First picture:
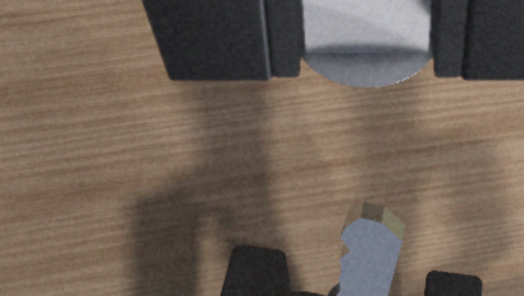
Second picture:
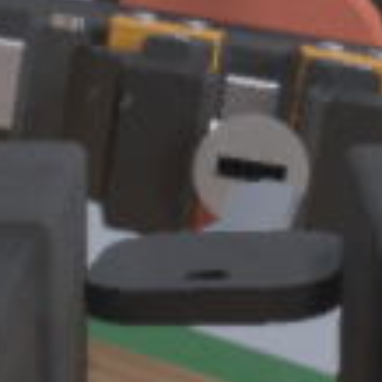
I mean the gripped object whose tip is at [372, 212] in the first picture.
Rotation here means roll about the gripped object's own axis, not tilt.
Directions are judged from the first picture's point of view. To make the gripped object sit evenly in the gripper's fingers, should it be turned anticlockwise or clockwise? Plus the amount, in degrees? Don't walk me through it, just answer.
3.3 deg anticlockwise
